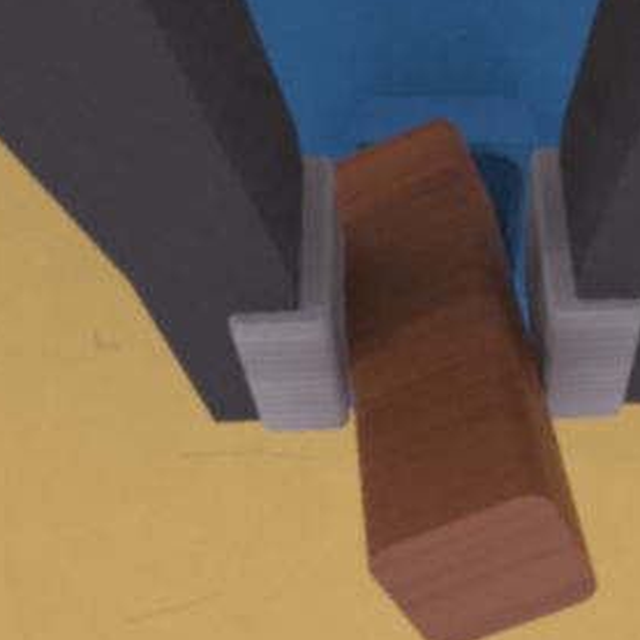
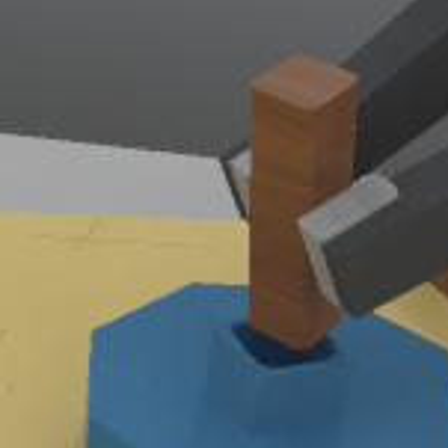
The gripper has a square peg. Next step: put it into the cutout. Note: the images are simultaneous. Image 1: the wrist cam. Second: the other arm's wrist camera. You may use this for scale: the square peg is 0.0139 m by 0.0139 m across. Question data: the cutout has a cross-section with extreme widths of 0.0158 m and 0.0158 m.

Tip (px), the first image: [414, 192]
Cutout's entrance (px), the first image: [446, 225]
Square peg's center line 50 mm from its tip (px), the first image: [483, 557]
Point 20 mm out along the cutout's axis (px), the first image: [457, 311]
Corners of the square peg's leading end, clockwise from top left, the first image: [325, 165], [449, 112], [498, 217], [383, 265]
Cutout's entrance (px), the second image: [282, 340]
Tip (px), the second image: [295, 320]
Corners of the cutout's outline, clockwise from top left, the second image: [226, 324], [298, 312], [340, 355], [265, 369]
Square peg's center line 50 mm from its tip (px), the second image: [304, 91]
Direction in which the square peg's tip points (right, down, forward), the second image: [0.07, 0.76, 0.64]
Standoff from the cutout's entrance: 2 mm
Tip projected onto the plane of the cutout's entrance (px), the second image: [294, 327]
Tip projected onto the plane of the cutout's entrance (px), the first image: [414, 186]
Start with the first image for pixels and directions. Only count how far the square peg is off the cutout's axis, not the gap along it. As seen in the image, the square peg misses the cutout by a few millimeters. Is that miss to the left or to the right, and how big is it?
To the left, 3 mm
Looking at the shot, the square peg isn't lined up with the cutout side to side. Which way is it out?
Left
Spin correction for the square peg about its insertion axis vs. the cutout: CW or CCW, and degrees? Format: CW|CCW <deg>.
CW 24
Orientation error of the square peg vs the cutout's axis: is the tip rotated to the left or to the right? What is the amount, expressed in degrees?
Left, 3°
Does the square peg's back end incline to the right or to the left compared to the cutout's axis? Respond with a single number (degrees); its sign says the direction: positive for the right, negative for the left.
+3
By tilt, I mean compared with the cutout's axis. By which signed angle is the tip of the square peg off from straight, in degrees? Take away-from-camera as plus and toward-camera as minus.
-10°
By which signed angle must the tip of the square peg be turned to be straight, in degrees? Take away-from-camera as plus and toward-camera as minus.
+10°
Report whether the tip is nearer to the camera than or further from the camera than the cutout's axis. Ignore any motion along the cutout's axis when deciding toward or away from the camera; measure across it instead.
Nearer
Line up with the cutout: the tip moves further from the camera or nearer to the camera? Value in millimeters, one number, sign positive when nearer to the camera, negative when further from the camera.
-5
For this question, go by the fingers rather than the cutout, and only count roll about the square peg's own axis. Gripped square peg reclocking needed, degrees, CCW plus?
-21°
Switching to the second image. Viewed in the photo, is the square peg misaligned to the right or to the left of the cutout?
Right
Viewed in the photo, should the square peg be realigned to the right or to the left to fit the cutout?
Left
